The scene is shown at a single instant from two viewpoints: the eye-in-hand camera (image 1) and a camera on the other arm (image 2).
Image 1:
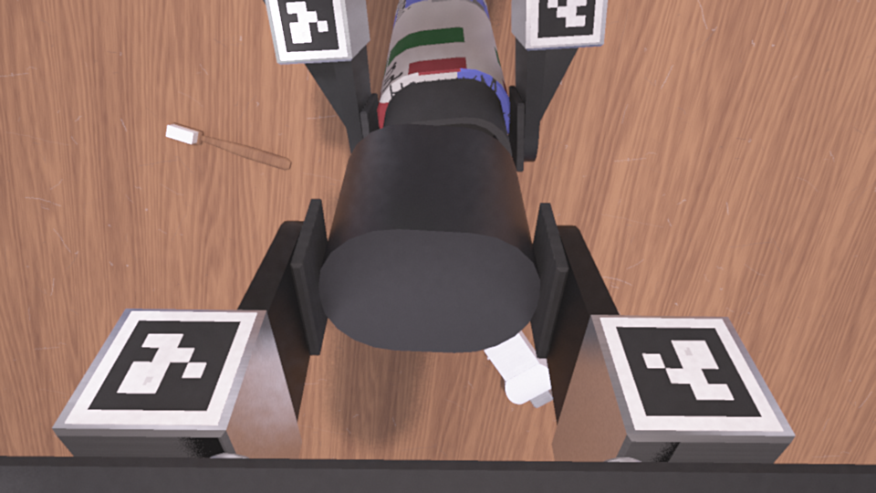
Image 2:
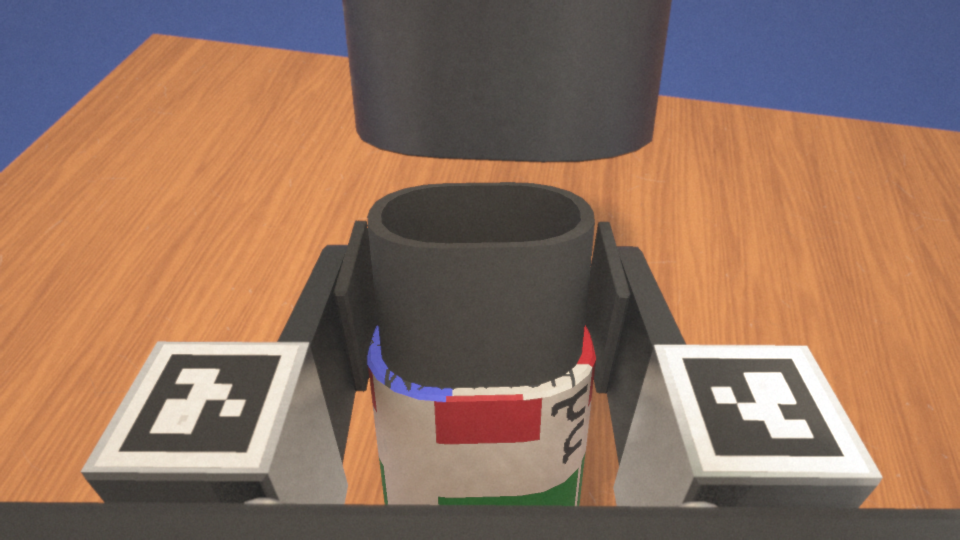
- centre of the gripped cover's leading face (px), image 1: [431, 184]
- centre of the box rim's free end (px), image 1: [445, 164]
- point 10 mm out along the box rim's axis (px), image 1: [445, 187]
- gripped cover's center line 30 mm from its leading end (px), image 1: [429, 277]
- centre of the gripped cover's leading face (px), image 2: [503, 127]
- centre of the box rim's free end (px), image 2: [480, 210]
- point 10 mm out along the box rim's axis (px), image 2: [480, 143]
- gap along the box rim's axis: 13 mm
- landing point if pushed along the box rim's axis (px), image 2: [502, 219]
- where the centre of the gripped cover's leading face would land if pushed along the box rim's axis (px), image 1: [431, 154]
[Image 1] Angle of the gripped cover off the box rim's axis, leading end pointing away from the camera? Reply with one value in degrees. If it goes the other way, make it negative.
0
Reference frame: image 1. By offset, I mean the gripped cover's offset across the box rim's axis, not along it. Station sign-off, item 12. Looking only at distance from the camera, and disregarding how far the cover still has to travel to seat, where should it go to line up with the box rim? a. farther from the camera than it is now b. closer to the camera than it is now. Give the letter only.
a
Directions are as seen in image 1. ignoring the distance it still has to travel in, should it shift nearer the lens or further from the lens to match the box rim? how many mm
further from the lens, 3 mm
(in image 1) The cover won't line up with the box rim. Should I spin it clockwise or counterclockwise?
Spin it 10° counterclockwise.
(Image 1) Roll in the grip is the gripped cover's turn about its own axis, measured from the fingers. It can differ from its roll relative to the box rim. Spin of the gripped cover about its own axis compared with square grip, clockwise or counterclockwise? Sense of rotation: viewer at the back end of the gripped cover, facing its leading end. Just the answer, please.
clockwise
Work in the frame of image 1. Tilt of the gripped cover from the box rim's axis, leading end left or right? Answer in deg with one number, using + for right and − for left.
0
